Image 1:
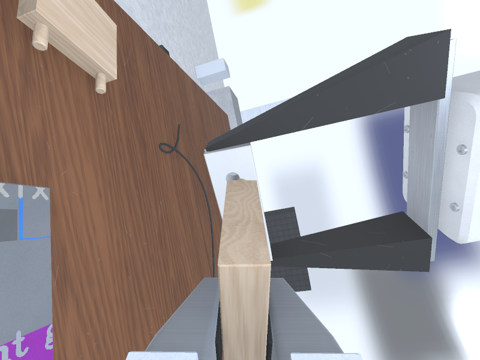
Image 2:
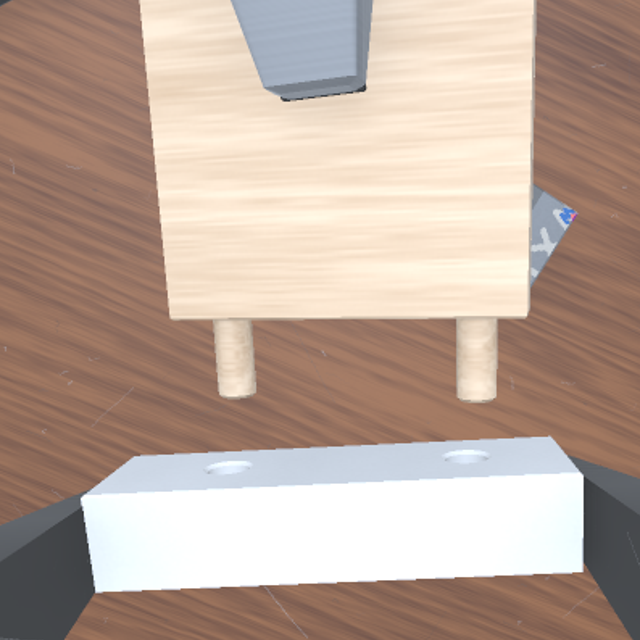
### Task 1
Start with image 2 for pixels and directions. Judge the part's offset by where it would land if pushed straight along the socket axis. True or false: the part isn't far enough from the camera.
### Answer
True
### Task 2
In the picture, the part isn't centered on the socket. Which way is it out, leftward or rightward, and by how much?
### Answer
Rightward, 1.9 mm
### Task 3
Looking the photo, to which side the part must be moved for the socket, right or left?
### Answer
Left
